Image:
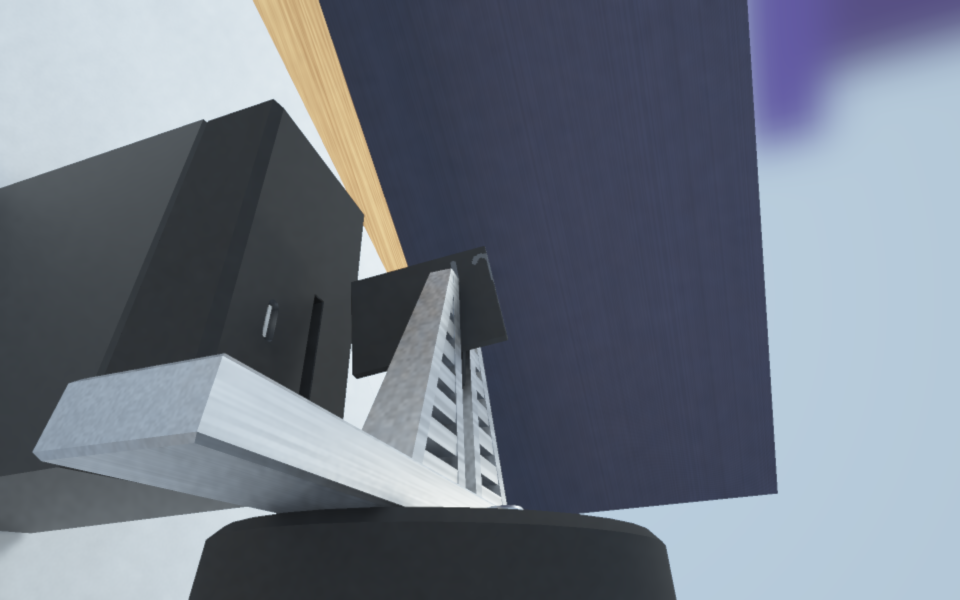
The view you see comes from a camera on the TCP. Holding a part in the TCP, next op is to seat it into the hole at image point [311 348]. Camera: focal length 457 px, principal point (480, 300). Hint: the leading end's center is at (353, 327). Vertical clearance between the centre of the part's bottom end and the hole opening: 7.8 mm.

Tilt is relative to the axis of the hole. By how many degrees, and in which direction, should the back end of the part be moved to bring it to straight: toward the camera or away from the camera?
8°, toward the camera
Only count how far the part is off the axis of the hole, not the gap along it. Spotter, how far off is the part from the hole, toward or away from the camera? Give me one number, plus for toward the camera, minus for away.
-4.6 mm
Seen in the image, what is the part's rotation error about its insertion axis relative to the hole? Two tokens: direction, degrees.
clockwise 2
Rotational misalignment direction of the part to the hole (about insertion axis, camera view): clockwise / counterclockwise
clockwise
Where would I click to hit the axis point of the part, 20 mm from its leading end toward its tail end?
(441, 304)
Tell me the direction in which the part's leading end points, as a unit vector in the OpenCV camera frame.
[-0.96, 0.26, 0.06]
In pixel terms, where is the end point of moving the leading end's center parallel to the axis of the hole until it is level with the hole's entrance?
(321, 334)
